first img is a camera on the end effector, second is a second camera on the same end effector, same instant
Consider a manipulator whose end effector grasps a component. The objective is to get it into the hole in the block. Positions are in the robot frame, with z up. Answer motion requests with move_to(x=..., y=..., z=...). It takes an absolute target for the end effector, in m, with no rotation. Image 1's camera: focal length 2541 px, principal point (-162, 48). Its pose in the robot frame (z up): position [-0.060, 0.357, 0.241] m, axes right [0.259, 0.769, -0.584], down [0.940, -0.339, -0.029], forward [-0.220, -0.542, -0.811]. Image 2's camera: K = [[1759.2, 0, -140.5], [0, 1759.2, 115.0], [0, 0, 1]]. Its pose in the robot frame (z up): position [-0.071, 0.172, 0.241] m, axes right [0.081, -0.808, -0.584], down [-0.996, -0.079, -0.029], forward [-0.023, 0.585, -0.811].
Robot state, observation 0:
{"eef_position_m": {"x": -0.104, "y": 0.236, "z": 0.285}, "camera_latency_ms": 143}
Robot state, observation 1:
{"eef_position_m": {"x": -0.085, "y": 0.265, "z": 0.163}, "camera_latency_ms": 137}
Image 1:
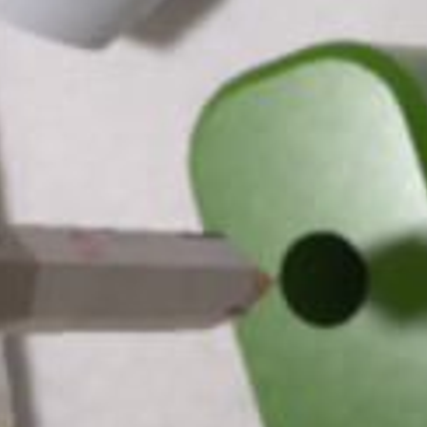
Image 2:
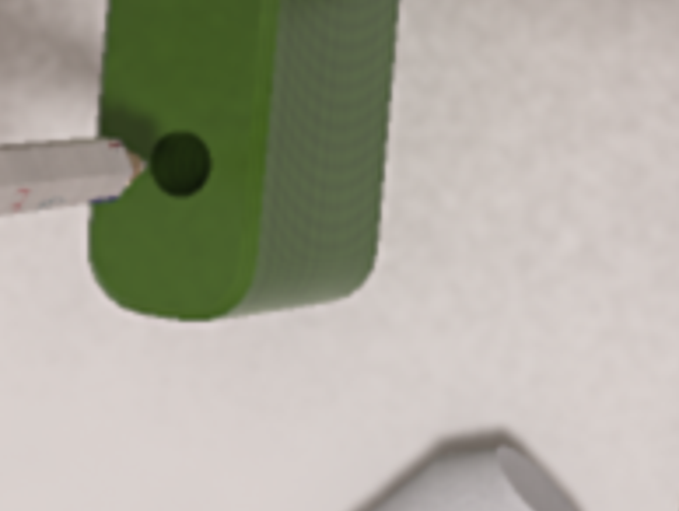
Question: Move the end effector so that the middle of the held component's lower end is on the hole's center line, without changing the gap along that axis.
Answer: move_to(x=-0.085, y=0.265, z=0.163)

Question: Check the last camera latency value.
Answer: 137 ms
